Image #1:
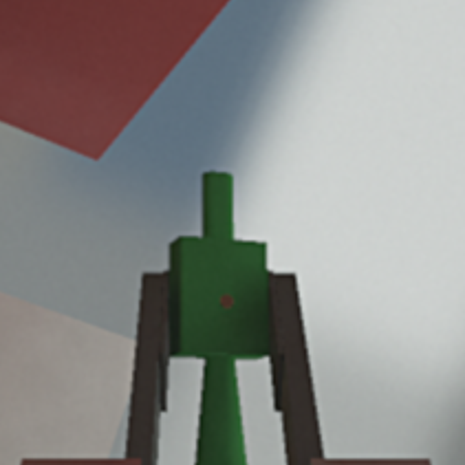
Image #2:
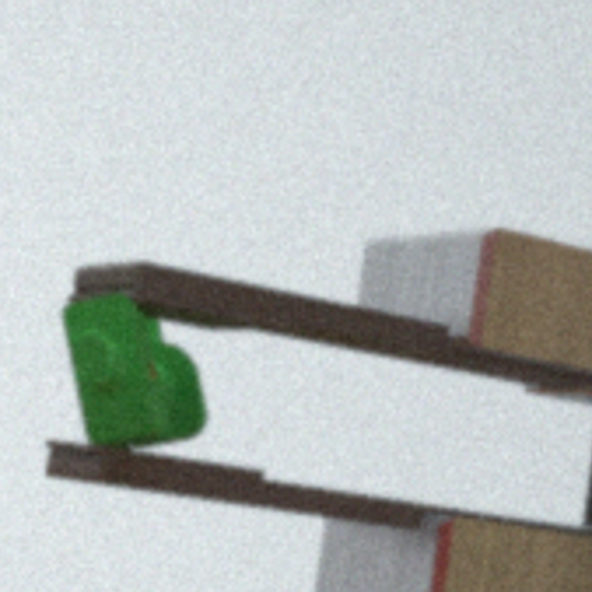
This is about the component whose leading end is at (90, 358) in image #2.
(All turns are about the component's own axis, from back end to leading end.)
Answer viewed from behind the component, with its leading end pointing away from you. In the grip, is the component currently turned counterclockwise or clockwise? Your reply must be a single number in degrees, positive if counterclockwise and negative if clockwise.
-19
